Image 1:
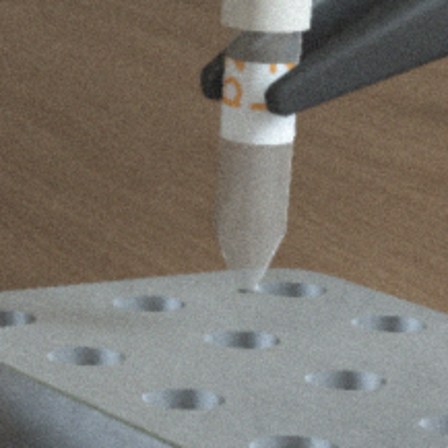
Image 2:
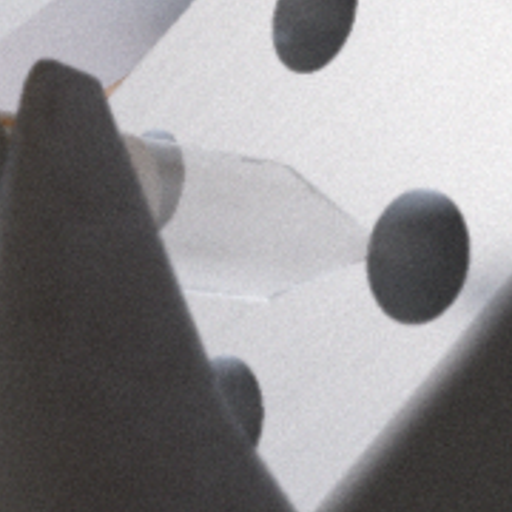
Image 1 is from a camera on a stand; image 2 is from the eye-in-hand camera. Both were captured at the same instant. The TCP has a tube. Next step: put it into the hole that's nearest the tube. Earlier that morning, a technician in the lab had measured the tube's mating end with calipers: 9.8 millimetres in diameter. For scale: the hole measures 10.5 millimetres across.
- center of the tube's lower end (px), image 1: [244, 291]
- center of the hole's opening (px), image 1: [242, 339]
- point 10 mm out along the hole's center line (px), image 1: [245, 268]
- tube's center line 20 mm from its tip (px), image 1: [255, 147]
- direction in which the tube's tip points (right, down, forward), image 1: [-0.03, 0.94, 0.33]
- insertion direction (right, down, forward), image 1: [-0.01, 0.96, 0.30]
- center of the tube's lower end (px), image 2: [360, 244]
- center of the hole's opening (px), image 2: [416, 256]
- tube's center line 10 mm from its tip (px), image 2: [253, 228]
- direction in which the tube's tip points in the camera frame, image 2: [0.84, 0.15, 0.53]
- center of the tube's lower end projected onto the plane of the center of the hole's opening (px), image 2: [424, 256]
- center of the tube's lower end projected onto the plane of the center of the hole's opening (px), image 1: [242, 338]
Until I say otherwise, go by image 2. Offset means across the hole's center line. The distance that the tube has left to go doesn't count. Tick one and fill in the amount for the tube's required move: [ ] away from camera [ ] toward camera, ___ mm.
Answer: Away from camera, 0.8 mm
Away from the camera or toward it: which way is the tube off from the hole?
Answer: toward
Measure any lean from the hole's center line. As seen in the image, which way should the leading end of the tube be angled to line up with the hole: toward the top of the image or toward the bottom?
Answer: bottom
